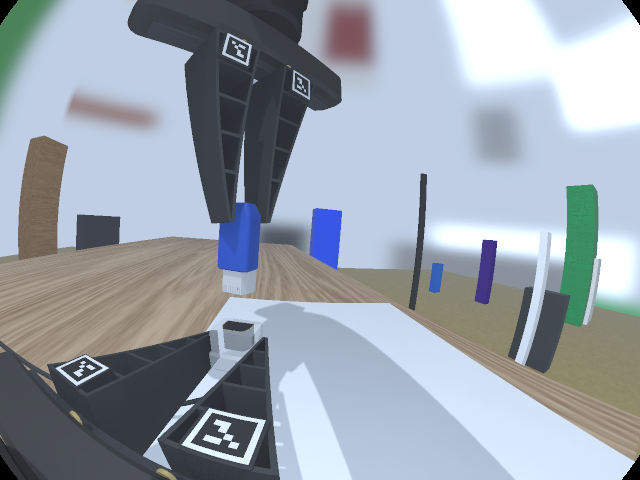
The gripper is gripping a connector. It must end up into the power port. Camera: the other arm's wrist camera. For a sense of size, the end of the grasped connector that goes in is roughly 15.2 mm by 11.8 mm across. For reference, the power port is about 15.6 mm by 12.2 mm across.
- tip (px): [237, 291]
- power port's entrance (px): [236, 326]
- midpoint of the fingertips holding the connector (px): [240, 223]
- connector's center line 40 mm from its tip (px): [241, 212]
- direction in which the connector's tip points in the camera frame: [-0.08, 1.00, 0.04]
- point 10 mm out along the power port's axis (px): [235, 308]
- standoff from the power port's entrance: 20.1 mm
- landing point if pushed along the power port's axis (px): [238, 327]
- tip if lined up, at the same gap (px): [235, 290]

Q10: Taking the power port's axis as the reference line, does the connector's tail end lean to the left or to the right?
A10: right

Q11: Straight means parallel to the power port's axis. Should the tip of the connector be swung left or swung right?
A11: It should be swung right.

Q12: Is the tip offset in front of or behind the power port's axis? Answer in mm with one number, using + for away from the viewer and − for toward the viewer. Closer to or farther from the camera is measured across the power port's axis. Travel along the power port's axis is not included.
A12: -1.5

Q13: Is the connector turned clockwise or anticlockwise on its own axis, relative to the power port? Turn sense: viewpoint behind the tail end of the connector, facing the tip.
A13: clockwise

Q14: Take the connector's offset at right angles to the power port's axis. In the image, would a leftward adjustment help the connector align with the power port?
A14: Yes
